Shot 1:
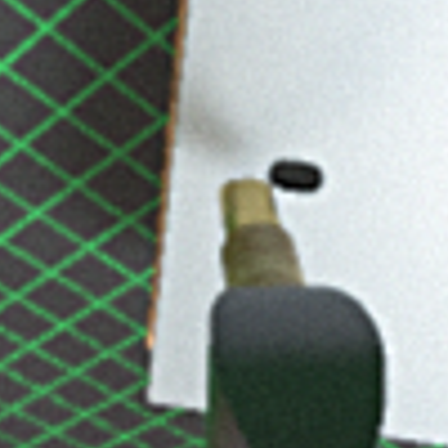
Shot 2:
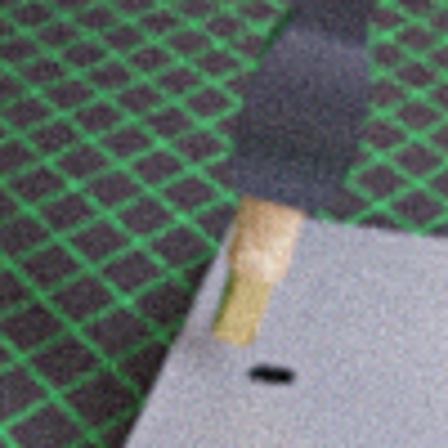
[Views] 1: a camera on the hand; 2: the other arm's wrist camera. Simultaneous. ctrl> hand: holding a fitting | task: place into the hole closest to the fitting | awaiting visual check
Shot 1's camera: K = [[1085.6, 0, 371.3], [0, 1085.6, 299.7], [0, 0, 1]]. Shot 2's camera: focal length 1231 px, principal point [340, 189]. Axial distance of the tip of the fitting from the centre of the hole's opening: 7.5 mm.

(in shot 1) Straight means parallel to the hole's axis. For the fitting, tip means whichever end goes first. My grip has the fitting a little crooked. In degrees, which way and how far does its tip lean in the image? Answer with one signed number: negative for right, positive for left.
12°
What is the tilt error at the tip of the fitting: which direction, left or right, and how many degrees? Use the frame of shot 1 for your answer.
Left, 12°
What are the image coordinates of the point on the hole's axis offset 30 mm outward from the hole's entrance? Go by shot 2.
[280, 235]
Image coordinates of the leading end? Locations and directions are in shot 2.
[233, 335]
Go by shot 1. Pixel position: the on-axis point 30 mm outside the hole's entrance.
[284, 288]
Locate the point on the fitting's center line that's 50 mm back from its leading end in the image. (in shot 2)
[307, 97]
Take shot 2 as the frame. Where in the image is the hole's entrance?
[271, 374]
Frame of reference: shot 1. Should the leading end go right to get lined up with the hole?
Yes
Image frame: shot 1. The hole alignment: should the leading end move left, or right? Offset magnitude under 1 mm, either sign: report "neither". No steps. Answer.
Right
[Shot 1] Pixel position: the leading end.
[244, 193]
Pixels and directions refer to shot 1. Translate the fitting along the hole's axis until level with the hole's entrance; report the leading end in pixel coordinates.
[249, 168]
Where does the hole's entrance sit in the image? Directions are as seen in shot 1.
[296, 176]
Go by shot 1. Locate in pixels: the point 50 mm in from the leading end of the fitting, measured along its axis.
[294, 416]
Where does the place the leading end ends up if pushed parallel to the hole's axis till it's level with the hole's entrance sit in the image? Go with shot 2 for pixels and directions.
[231, 368]
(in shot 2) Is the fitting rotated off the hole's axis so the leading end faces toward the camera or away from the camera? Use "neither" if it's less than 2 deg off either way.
neither
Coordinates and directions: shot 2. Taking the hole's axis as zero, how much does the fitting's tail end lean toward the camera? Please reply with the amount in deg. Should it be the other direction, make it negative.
1
